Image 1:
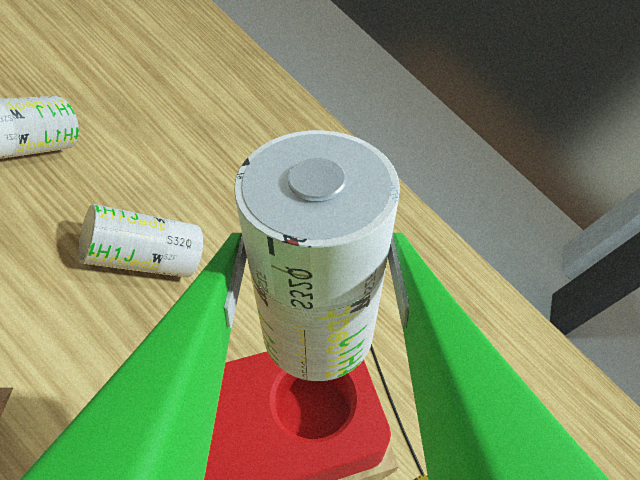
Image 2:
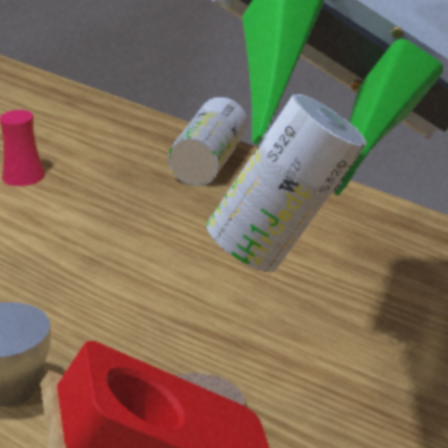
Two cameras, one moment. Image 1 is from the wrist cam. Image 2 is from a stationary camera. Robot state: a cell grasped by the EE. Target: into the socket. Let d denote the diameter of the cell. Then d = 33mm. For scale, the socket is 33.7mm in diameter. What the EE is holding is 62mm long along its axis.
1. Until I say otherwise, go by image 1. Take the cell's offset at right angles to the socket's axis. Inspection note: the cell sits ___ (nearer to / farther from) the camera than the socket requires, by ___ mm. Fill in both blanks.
Nearer to, 7.2 mm
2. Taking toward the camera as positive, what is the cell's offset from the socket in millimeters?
7.2 mm
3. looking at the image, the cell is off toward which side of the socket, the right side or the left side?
the right side
